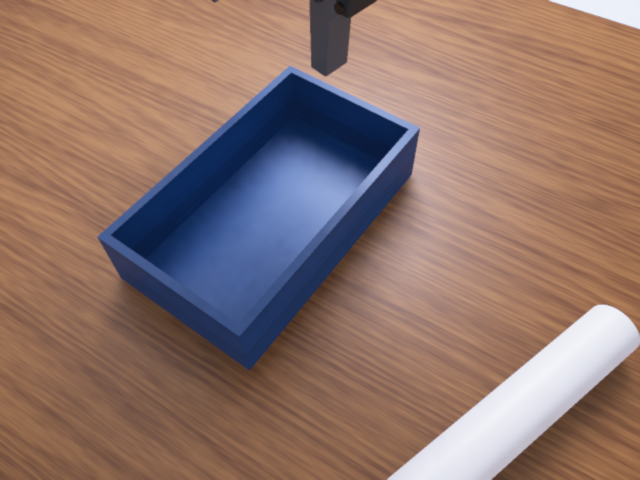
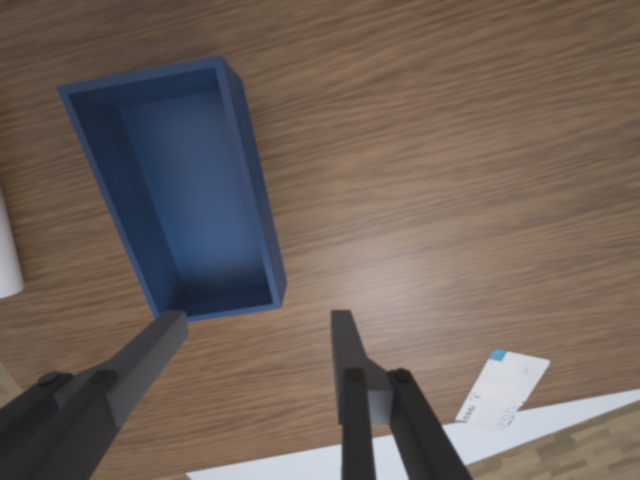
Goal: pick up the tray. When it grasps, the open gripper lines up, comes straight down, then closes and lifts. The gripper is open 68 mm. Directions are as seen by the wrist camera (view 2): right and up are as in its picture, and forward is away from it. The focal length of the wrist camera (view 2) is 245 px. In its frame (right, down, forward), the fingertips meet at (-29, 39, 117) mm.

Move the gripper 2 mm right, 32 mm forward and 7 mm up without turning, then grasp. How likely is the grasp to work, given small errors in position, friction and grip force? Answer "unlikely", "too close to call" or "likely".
too close to call
